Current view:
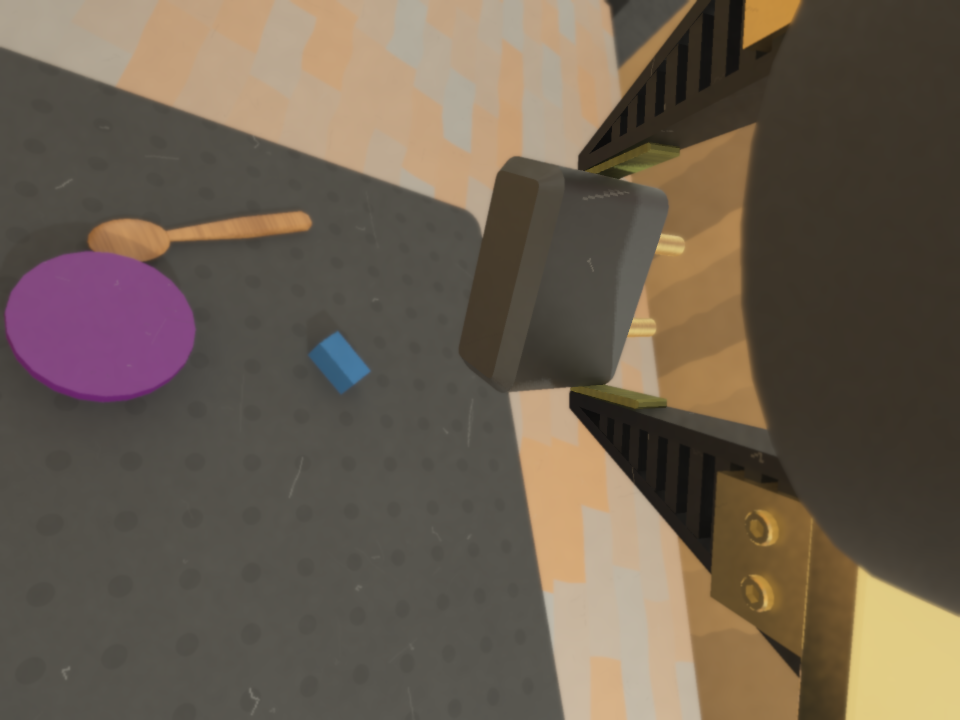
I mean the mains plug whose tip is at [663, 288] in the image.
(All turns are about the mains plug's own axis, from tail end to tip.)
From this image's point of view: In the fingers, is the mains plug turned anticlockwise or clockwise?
clockwise

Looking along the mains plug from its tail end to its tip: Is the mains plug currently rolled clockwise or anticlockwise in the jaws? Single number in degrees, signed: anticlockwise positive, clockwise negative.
-19
